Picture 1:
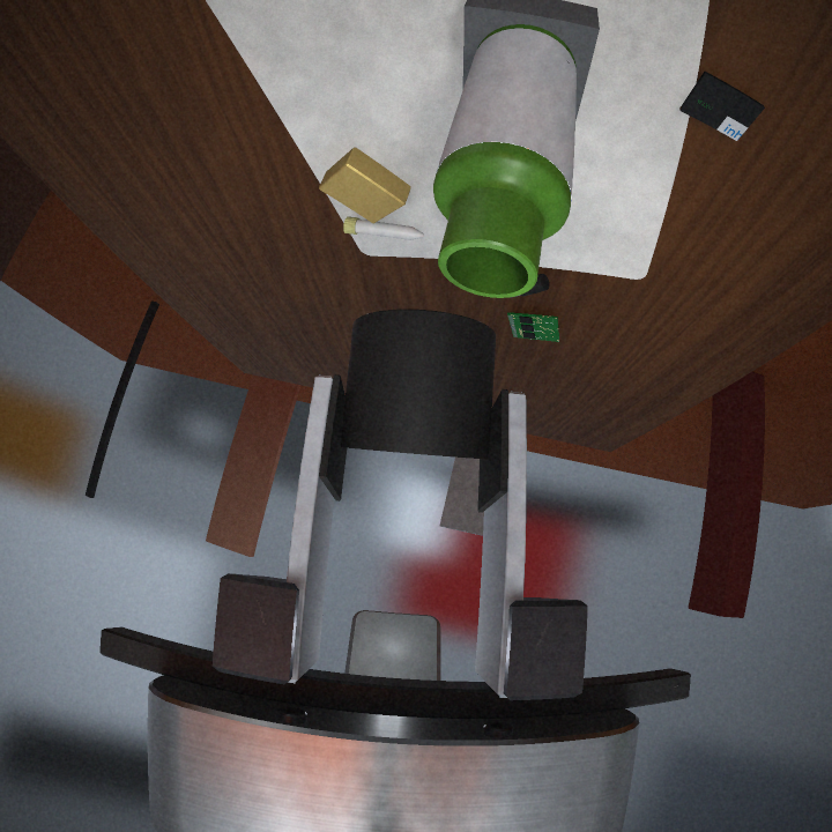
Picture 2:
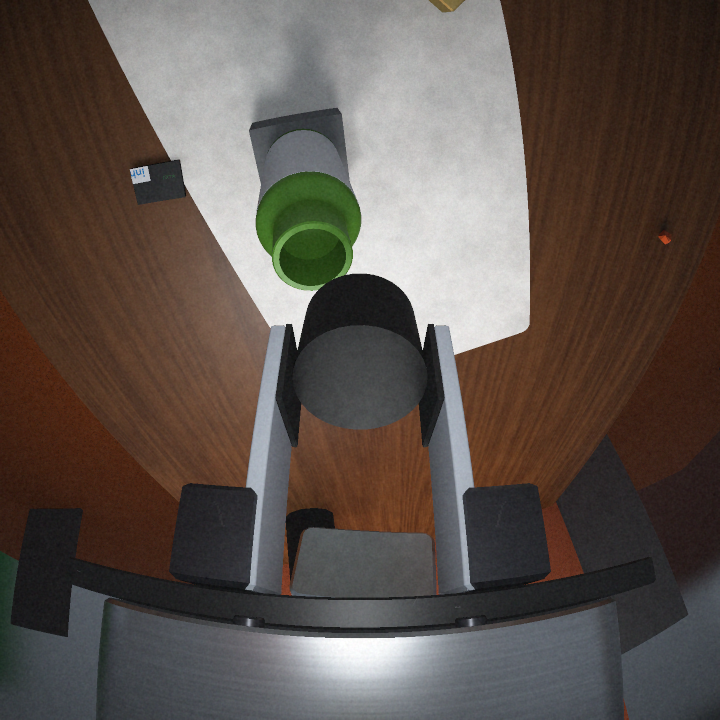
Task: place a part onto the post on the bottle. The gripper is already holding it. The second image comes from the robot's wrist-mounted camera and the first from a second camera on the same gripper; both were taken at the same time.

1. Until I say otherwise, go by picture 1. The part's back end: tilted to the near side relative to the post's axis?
No
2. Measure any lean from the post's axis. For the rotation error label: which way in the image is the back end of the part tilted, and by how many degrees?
Right, 9°
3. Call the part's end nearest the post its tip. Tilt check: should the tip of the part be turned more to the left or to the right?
right
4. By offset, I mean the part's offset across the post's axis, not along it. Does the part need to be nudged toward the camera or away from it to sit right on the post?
Away from it
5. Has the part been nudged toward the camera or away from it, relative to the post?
Toward it
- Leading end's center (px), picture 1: (424, 331)
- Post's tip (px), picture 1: (487, 272)
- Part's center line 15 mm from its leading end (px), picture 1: (418, 400)
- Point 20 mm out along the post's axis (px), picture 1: (472, 342)
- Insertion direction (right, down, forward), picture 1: [0.23, -0.94, 0.24]
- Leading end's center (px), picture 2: (359, 322)
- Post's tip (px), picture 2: (312, 258)
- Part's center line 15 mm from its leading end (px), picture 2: (359, 354)
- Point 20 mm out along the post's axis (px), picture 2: (317, 296)
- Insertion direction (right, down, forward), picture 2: [-0.16, -0.71, 0.69]
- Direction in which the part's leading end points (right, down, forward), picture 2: [0.00, -0.60, 0.80]
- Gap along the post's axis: 23.6 mm
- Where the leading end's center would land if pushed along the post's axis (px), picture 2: (348, 276)
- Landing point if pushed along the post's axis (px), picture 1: (446, 244)
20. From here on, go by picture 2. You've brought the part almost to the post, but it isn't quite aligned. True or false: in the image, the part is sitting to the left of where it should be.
False
